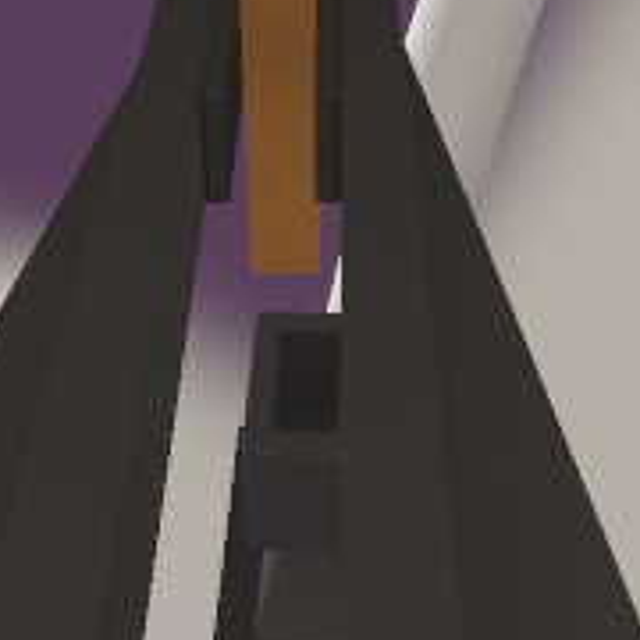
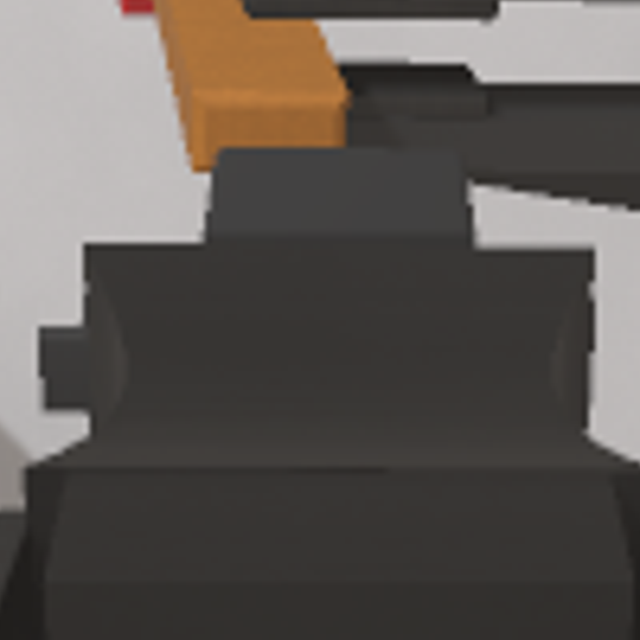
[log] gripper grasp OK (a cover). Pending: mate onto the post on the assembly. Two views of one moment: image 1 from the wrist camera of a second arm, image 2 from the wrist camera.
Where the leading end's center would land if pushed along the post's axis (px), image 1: (305, 261)
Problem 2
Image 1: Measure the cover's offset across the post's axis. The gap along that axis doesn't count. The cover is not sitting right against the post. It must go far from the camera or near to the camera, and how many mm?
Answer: Far from the camera, by 3 mm.
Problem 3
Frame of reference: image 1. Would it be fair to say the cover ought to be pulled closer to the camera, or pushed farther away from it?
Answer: pushed
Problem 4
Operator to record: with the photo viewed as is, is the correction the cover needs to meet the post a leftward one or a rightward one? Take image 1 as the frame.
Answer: Leftward
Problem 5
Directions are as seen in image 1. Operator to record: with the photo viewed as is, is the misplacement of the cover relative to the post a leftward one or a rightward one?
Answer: Rightward
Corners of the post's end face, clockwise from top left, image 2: (204, 105), (337, 106), (335, 165), (203, 165)
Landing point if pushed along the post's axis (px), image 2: (313, 159)
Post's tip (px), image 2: (270, 135)
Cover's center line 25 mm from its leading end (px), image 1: (311, 514)
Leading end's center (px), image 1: (307, 379)
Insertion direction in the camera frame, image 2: [-0.16, -0.50, 0.85]
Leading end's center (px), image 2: (339, 229)
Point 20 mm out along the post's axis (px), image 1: (291, 384)
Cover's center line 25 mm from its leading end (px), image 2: (339, 369)
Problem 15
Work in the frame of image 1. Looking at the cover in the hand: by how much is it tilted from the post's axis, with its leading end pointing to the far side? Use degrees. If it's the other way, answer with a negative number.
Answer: -7
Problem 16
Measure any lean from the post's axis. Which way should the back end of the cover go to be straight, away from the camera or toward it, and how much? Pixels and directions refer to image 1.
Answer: Toward the camera, 7 degrees.
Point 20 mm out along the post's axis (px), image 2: (300, 226)
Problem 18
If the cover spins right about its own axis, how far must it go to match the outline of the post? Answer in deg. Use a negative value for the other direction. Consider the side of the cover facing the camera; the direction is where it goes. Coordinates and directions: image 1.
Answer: 2
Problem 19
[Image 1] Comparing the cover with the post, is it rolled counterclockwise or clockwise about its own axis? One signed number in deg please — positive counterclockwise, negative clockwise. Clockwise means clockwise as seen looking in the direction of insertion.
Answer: 2
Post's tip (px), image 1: (288, 238)
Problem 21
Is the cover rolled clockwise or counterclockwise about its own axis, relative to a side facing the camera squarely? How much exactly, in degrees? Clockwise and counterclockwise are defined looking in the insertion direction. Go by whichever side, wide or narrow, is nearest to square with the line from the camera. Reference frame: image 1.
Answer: 5° counterclockwise
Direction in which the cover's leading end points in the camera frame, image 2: [-0.03, -0.50, 0.87]
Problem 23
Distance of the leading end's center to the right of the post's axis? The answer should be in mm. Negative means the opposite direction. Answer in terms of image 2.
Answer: 3
